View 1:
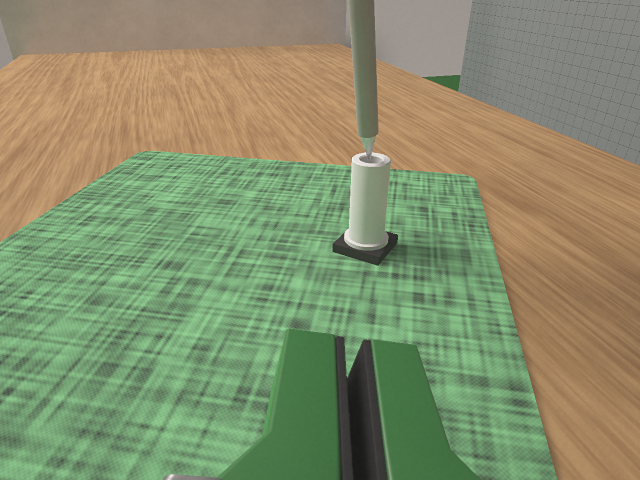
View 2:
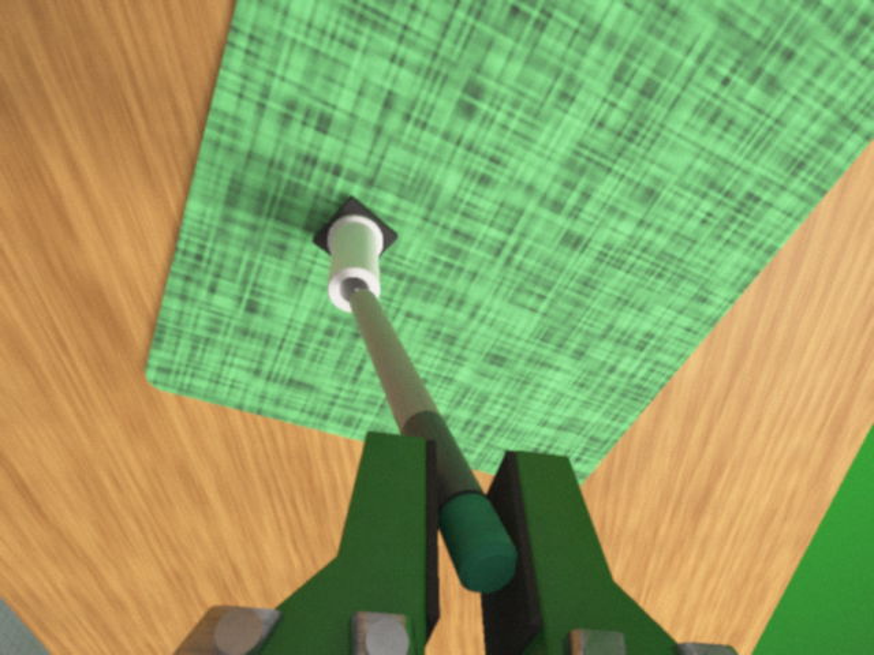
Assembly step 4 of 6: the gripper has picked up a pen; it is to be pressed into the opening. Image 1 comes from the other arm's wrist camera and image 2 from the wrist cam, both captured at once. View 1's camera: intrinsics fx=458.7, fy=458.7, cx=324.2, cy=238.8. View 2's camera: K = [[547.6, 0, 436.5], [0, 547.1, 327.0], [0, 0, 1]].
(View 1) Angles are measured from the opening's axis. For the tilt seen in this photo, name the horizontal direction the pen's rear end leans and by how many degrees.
Left, 6°
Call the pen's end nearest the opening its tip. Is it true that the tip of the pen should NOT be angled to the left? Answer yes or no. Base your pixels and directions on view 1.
no
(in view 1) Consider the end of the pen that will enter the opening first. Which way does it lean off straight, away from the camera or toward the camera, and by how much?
Away from the camera, 13°
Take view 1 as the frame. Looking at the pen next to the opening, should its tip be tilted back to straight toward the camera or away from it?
Its tip should be tilted back toward the camera.
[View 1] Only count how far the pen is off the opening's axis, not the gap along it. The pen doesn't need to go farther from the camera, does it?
Yes, it does.
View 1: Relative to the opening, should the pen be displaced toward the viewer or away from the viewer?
Away from the viewer
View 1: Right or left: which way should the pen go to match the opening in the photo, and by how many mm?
Right, 1 mm
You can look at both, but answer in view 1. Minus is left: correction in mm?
1 mm
